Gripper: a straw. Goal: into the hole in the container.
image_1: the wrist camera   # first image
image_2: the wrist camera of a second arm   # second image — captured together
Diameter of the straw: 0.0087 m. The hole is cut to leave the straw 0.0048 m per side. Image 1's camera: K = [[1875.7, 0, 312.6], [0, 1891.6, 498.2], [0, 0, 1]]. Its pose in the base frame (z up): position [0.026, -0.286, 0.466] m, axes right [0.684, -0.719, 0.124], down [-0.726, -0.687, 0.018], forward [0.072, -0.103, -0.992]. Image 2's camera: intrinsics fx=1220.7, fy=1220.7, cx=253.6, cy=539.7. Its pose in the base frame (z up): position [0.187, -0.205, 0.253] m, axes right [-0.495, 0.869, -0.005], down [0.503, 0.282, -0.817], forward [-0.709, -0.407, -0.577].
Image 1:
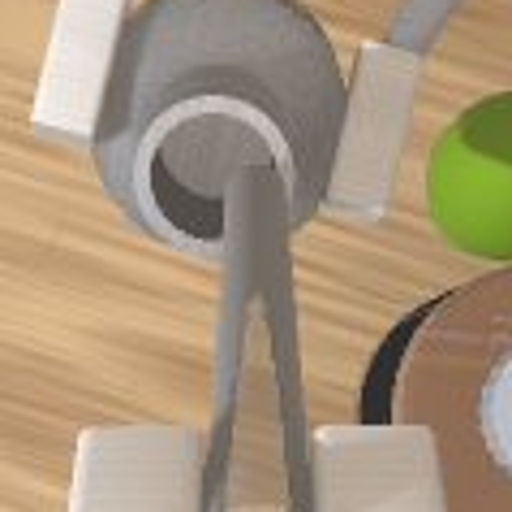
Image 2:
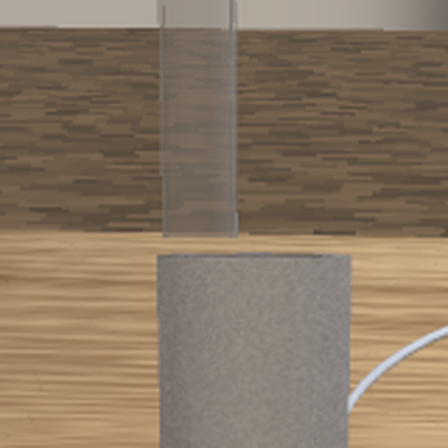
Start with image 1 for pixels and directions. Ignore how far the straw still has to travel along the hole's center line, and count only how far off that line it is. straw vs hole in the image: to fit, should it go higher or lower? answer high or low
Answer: high
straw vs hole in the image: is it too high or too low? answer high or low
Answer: low
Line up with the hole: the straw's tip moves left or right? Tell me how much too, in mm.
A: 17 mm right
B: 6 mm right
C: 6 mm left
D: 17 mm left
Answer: C
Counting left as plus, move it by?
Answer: 6 mm
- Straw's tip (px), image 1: (256, 194)
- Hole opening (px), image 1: (213, 177)
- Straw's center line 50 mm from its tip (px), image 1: (256, 282)
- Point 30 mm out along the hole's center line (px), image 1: (209, 223)
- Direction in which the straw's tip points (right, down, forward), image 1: [-0.03, -0.35, 0.94]
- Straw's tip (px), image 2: (200, 237)
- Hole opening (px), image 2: (254, 255)
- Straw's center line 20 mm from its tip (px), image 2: (198, 55)
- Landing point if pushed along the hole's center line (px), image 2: (200, 255)
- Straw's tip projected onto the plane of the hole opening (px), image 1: (256, 192)
